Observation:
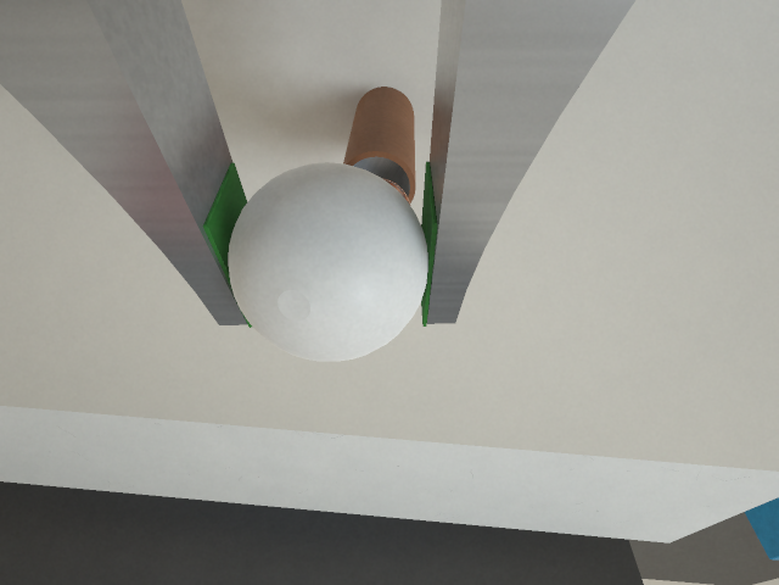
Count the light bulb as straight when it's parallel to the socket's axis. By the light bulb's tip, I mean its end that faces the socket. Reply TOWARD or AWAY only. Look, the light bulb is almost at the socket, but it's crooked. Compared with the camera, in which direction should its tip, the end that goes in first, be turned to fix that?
TOWARD
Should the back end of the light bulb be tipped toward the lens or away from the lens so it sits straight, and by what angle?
Away from the lens, 19°
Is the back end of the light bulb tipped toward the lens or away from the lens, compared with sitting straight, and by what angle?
Toward the lens, 19°
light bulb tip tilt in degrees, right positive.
11
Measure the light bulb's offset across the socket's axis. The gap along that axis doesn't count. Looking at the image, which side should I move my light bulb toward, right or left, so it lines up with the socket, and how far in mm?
Left, 0.9 mm
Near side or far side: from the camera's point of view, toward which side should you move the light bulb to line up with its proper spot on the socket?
Far side
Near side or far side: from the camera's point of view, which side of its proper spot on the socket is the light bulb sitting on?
Near side
